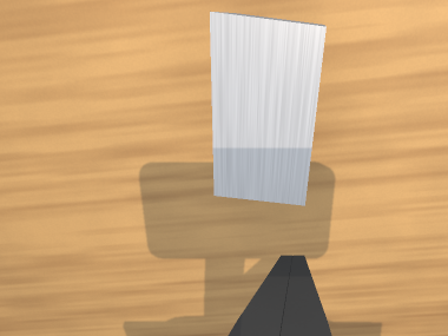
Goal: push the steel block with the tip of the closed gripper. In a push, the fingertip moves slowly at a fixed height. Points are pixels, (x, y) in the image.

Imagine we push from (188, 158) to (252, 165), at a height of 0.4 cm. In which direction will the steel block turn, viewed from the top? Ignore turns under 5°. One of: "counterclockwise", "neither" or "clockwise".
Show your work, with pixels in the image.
In the image, it goes mostly right.
The center of mass is at (269, 109). Projected to the push's height, it's at (273, 101).
The push's line passes below the center of mass.
Pushing right, below the center of mass, turns it counterclockwise.
Answer: counterclockwise
